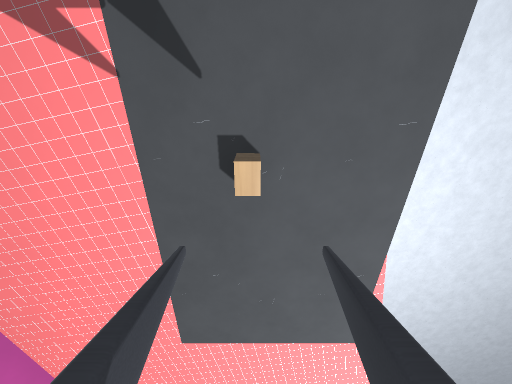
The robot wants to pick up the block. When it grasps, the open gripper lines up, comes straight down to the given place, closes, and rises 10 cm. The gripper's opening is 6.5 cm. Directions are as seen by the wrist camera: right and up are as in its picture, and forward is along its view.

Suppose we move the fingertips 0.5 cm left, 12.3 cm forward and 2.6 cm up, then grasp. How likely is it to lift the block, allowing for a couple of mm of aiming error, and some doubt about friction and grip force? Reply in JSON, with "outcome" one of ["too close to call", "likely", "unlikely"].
{"outcome": "too close to call"}
